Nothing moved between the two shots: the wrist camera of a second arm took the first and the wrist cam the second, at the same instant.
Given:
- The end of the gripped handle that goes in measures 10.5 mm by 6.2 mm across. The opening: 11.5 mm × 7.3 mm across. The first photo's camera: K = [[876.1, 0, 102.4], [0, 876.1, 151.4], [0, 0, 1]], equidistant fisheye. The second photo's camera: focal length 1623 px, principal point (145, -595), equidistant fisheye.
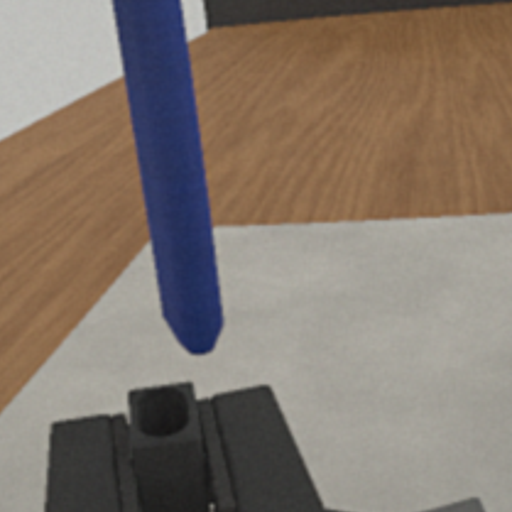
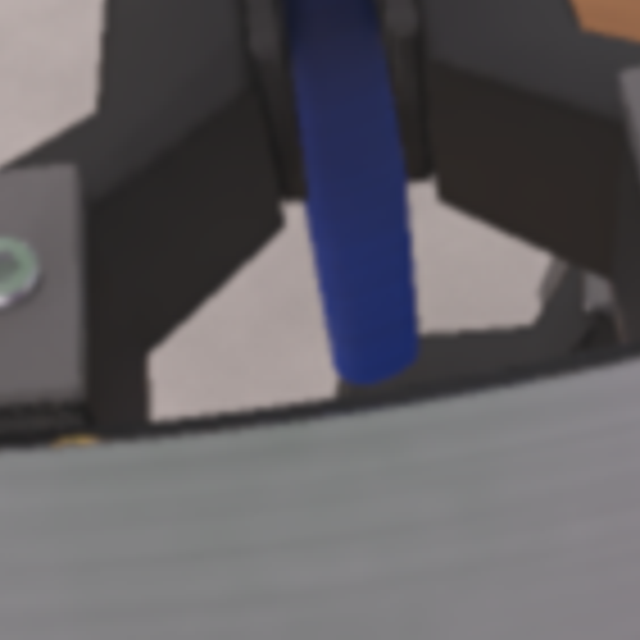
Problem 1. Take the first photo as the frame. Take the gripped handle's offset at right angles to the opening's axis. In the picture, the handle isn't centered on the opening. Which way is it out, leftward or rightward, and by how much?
Rightward, 5.9 mm
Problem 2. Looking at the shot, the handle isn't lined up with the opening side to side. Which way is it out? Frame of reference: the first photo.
Right
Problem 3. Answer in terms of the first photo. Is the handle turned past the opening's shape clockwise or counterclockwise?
counterclockwise
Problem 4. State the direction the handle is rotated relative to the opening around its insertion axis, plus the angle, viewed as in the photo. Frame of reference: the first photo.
counterclockwise, 24°
